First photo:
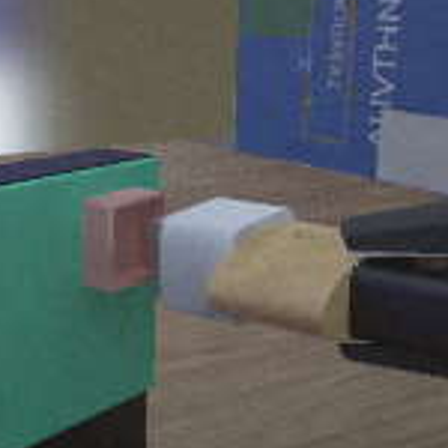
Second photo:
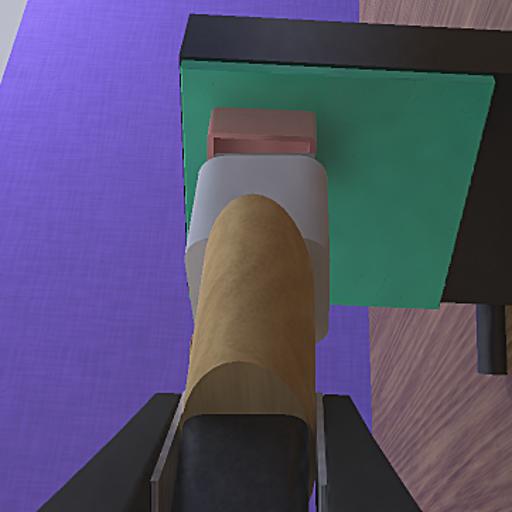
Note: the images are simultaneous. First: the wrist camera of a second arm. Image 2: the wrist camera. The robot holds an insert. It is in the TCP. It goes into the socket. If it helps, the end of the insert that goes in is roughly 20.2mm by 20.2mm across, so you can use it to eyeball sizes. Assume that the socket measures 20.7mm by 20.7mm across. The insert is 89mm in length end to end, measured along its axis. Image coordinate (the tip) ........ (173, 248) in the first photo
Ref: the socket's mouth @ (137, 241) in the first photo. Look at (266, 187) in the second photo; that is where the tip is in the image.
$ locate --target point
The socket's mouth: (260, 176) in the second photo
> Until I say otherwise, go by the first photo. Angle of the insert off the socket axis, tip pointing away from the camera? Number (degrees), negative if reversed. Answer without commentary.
1

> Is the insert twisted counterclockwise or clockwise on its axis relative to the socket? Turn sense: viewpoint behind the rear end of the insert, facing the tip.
Counterclockwise

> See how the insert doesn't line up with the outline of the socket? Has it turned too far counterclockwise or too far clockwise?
counterclockwise

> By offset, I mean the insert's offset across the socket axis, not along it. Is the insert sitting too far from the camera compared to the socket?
Yes

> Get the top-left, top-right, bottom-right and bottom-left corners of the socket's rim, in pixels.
(113, 208), (161, 196), (159, 271), (112, 287)

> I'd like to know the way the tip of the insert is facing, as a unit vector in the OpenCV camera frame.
[-0.78, -0.18, 0.60]

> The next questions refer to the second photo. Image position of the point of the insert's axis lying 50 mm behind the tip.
(252, 414)

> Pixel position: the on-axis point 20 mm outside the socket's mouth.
(255, 243)

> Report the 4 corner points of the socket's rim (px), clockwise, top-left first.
(213, 137), (310, 142), (304, 212), (214, 207)

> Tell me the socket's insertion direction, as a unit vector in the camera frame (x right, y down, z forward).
[0.01, -0.57, 0.82]

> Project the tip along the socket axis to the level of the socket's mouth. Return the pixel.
(267, 160)

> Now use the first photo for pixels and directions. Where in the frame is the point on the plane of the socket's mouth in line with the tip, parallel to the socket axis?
(147, 243)

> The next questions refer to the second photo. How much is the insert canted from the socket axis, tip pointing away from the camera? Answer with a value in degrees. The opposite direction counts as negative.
-1

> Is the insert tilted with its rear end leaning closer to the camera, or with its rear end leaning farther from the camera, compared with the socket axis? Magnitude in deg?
Farther, 1°
